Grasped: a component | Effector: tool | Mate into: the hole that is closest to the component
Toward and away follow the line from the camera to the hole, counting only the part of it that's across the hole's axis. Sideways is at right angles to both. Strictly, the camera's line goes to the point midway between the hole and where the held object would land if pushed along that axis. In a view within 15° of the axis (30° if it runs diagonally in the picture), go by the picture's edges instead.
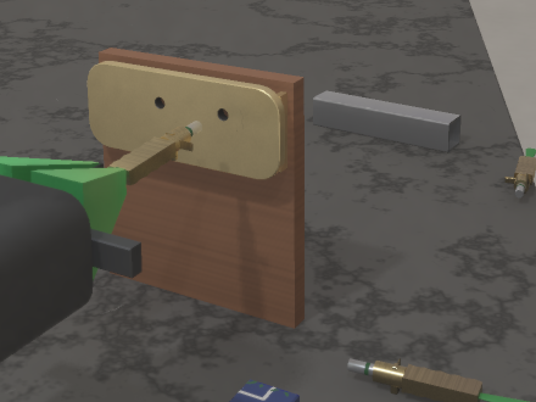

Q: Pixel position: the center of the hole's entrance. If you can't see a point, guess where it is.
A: (222,114)

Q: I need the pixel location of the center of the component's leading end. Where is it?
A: (197,126)

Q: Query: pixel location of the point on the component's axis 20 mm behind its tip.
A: (169,144)

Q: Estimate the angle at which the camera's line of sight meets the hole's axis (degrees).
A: 37

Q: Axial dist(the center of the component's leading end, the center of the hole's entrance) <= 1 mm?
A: No

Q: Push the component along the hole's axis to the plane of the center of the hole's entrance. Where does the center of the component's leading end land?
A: (217,115)

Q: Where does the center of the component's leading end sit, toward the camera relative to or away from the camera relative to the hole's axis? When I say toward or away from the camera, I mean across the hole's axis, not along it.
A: Away

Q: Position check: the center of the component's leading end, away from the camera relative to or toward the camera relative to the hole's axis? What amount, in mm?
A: 2.5 mm away

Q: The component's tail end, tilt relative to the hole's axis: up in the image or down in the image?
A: Down

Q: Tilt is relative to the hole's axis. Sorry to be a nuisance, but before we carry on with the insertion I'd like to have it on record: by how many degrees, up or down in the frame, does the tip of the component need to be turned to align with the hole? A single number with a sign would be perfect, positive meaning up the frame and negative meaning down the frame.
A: -2°

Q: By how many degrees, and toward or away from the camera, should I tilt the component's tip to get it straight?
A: 4 degrees, away from the camera.

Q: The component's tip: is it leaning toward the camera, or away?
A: toward
